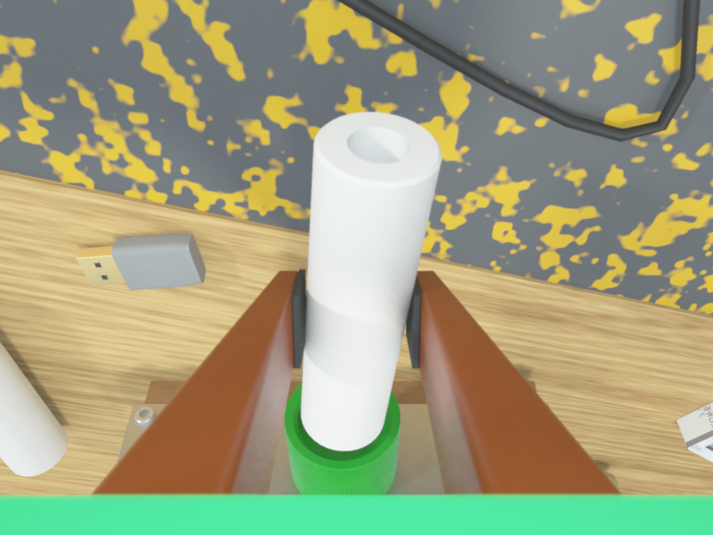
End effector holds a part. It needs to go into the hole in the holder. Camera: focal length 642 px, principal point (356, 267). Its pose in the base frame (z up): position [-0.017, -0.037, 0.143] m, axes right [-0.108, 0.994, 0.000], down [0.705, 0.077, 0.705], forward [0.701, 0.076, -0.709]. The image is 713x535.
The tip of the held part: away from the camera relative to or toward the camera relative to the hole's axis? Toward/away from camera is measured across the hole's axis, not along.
toward

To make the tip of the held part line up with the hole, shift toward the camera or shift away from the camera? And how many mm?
away, 7 mm

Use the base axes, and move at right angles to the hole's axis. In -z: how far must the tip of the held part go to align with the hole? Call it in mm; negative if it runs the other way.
7

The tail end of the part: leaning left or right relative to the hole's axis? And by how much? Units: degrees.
right, 5°

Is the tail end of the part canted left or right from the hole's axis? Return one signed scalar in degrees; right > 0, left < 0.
5

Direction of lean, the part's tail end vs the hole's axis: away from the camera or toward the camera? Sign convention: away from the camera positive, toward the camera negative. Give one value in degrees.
0

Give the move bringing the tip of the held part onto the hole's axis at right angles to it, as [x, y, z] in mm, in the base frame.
[0.0, -0.5, -7.0]

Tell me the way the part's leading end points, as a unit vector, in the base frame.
[1.00, 0.02, 0.00]

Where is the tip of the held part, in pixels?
(343, 412)

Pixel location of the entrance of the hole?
(342, 415)

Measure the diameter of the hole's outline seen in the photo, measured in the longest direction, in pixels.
90 px

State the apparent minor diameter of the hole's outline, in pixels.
78 px

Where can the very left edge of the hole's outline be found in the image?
(297, 416)

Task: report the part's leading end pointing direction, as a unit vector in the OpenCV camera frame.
[-0.09, 0.70, 0.70]

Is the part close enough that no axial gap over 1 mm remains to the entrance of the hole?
no

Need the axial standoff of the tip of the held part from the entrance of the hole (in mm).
12 mm

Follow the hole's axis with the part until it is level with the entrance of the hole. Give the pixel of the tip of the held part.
(343, 436)

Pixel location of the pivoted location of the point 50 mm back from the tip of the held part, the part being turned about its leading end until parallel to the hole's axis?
(339, 287)
